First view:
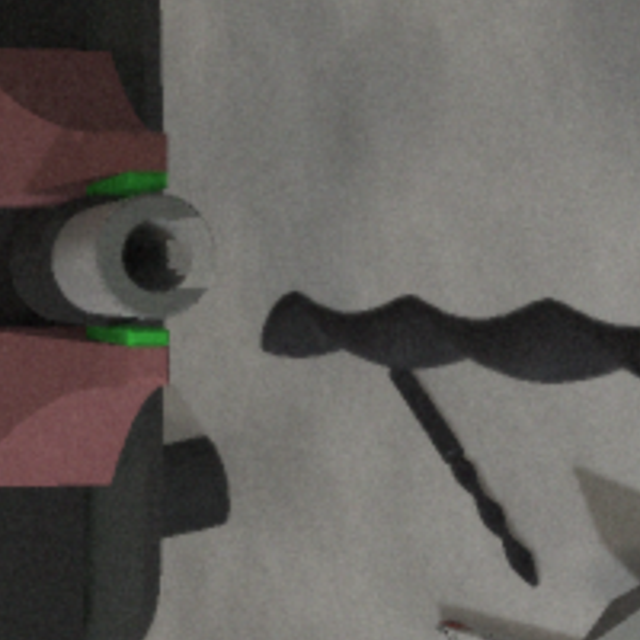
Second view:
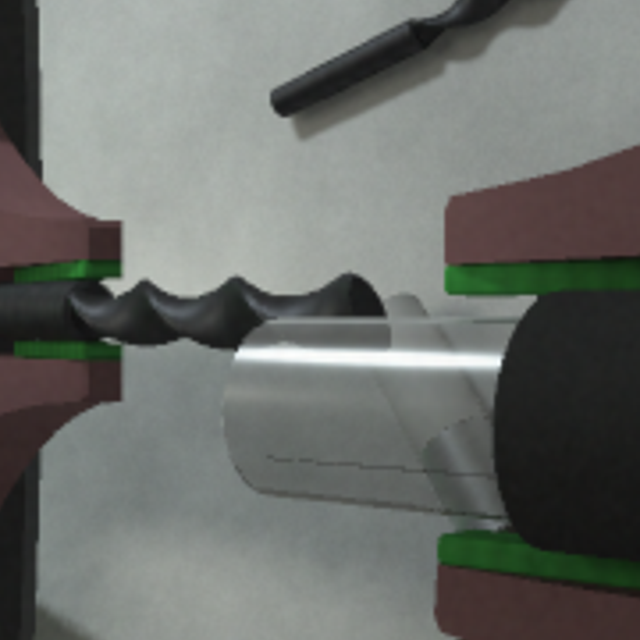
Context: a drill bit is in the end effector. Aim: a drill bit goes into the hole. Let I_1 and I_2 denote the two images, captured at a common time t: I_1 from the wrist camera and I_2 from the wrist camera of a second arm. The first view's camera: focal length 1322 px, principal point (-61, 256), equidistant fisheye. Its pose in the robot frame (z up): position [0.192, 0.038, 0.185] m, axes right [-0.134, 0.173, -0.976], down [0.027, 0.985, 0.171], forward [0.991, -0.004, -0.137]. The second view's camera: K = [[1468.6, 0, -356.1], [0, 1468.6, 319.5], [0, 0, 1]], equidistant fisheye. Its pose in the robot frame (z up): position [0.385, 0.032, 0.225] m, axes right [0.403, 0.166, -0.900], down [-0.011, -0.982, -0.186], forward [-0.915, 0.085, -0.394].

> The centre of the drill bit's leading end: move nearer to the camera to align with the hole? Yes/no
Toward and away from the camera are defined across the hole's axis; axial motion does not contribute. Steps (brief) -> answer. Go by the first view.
The first view: leading end at (277, 322), hole at (157, 255)
The second view: leading end at (370, 314), hole at (276, 407)
Let g be the gap along the axis, d the offset away from the first view's camera, and s the offset downward in the first view
s ≈ 6.5 mm
In the first view it looks 11.4 mm out along the axis: 0.27 g + 0.96 d - 0.09 s = 11.4
In the second view it looks -7.0 mm out along the axis: 0.77 g - 0.64 d + 0.04 s = -7.0
Solving: g = 0.8 mm, d = 12.3 mm
Final answer: yes
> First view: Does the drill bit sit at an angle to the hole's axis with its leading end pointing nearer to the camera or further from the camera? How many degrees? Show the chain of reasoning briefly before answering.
Leading end at (277, 322)
30 mm back along its center line: (494, 337)
If it were straight, that would be at (412, 332)
The difference has a component of 88.9 px further from the camera
At about 10.92 px/mm, that's 88.9 / 10.92 = 8.1 mm
Its rear end leans asin(8.1 / 30) = 16° that way, so its leading end points nearer to the camera
Final answer: nearer, 16°
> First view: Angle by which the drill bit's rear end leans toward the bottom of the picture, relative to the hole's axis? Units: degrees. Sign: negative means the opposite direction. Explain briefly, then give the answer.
Leading end at (277, 322)
30 mm back along its center line: (494, 337)
If it were straight, that would be at (412, 332)
The difference has a component of 5.8 px toward the bottom of the picture
At about 12.71 px/mm, that's 5.8 / 12.71 = 0.5 mm
Its rear end leans asin(0.5 / 30) = 1° that way, so its leading end points toward the top of the picture
Final answer: 1
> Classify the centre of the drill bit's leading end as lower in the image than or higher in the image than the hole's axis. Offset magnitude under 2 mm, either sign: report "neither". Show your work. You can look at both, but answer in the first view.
Leading end at (277, 322), hole at (157, 255)
Gap along the axis ≈ 0.7 mm
Pushed straight in, it lands at (275, 322)
Its miss has a component of 65.9 px toward the bottom of the picture
Scale that way ≈ 10.21 px/mm
Offset = 65.9 / 10.21 = 6.5 mm
Final answer: lower
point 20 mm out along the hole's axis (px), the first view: (221, 250)
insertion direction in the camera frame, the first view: [-0.10, 0.02, 0.99]
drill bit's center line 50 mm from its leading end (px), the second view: (80, 311)
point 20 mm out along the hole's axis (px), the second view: (85, 397)
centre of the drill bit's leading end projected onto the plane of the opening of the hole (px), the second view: (377, 314)
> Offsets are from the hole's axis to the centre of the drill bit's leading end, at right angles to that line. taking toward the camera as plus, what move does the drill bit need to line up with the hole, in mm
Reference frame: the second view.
+12.1 mm
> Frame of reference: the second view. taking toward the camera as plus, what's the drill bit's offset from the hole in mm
-12.1 mm
